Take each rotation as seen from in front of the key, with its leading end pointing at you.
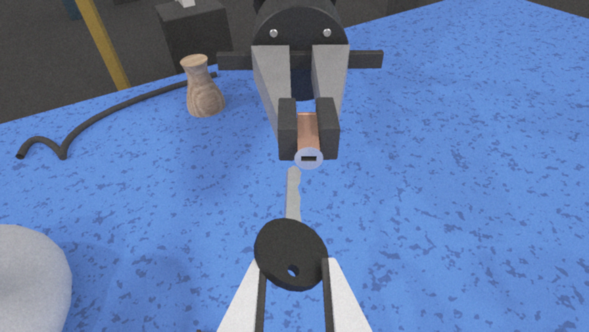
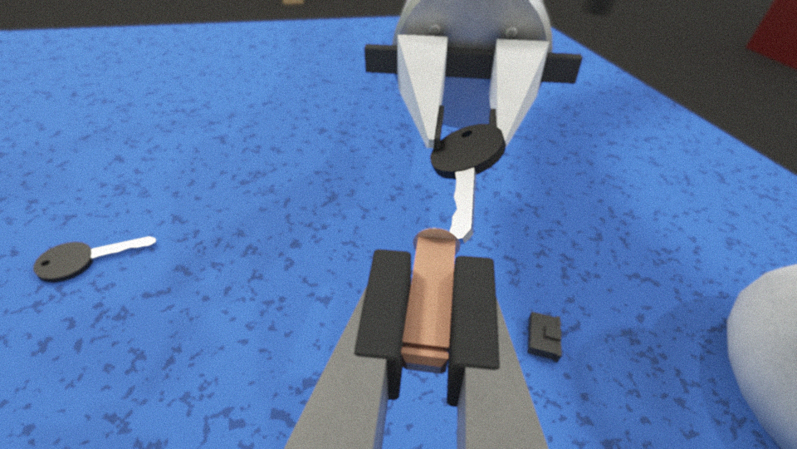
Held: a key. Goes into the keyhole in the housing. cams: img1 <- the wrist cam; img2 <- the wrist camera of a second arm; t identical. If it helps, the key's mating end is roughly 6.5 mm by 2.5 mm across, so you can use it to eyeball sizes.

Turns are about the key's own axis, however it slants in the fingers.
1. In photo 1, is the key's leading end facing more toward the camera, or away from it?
away
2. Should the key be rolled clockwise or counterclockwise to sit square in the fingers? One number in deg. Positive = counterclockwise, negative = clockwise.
-23
